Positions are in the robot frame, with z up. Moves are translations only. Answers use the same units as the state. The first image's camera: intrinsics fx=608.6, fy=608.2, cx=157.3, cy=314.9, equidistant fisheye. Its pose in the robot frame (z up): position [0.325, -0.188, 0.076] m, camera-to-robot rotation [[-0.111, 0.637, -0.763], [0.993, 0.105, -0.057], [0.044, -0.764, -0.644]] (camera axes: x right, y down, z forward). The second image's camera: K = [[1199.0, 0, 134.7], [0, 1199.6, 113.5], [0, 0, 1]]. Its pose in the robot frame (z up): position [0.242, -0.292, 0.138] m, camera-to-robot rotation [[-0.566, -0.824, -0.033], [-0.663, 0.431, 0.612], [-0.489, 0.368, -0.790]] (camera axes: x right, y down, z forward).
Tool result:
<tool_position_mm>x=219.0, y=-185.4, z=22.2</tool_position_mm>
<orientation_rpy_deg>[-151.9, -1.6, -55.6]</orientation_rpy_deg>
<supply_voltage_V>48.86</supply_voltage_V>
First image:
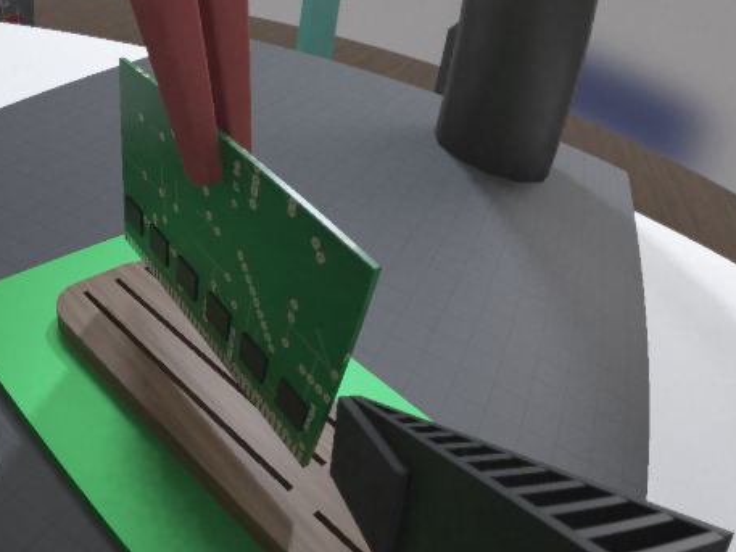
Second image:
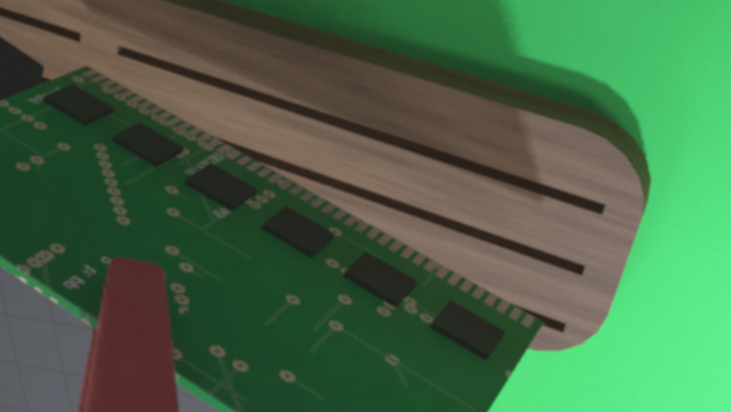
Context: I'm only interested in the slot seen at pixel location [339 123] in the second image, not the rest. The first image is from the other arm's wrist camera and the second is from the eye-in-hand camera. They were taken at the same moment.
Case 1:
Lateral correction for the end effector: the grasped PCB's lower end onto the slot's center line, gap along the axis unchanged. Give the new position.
x=222.6, y=-191.8, z=22.2
